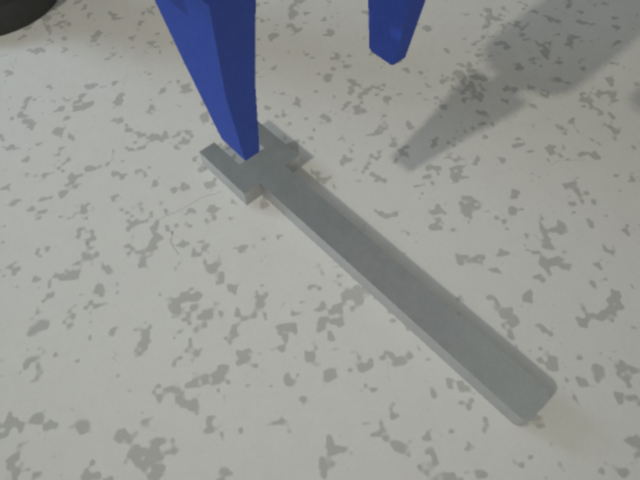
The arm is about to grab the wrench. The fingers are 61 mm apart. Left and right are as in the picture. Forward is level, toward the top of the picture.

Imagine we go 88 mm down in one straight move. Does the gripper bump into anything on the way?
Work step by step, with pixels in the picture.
Path of the gripper's tip: (318, 98) to (321, 236)
Height above the table: 81 mm to -7 mm
After 82 mm, a finger hits the table at (264, 259).
Answer: Yes.
